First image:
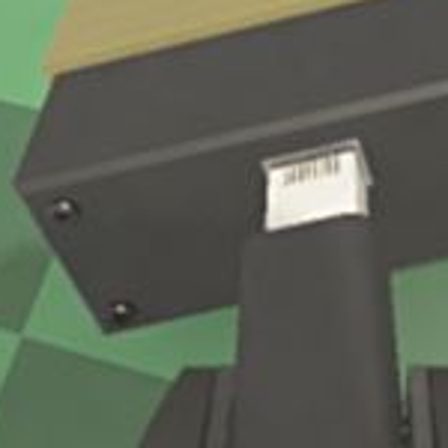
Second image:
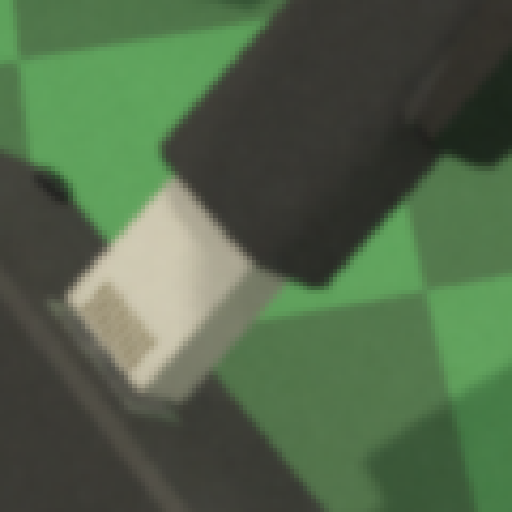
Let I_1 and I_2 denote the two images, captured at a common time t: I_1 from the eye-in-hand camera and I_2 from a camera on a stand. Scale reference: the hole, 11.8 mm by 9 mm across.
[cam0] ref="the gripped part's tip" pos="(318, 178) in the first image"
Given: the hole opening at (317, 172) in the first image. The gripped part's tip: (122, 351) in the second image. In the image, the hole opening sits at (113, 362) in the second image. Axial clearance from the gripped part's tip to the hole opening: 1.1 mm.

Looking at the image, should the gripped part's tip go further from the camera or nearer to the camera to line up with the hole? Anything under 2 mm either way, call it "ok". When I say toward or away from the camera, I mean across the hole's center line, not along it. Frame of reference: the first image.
ok
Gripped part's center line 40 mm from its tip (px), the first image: (320, 439)
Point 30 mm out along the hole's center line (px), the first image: (319, 350)
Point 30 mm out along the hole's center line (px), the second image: (345, 101)
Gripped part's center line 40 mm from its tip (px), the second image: (431, 4)
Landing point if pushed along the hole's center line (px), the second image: (113, 361)
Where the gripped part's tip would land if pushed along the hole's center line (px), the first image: (318, 172)
